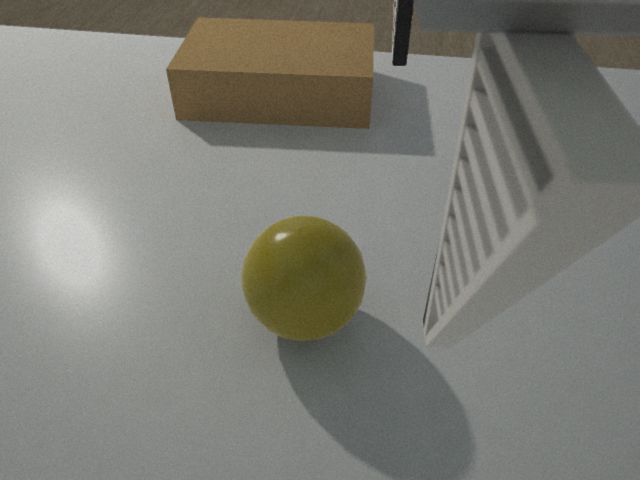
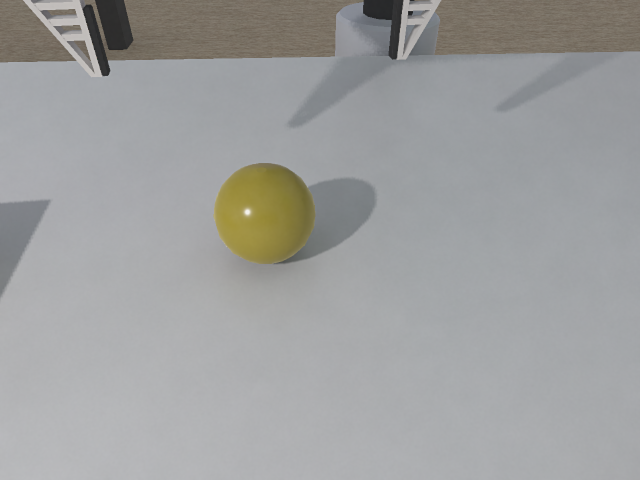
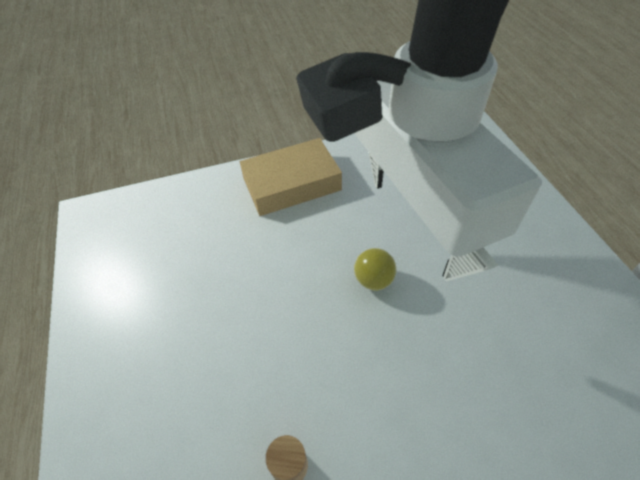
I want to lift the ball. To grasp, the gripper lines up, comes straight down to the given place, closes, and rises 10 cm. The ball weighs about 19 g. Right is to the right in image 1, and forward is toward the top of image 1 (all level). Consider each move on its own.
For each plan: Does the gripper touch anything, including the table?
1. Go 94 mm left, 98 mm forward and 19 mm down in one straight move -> No.
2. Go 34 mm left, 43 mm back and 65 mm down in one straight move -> Yes.
